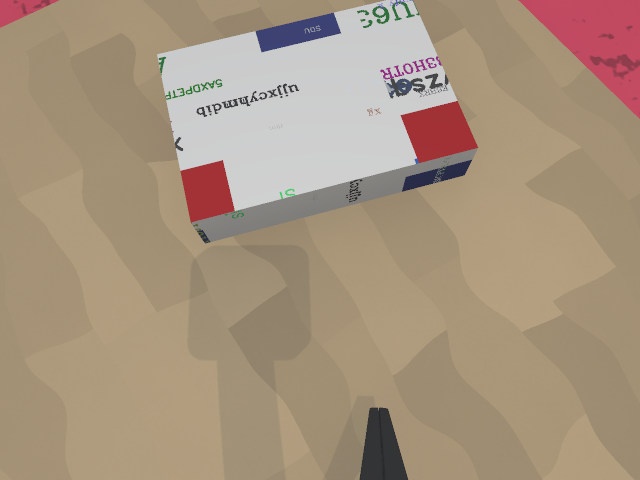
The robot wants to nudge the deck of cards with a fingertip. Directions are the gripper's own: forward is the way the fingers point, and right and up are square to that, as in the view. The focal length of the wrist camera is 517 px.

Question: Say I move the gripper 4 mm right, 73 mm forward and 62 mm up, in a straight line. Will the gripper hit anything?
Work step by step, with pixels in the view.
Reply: Path of the gripper's tip: [377, 416] to [389, 81]
Height above the table: 12 mm to 12 mm
After 61 mm, a finger hits the deck of cards at [380, 175].
Answer: Yes
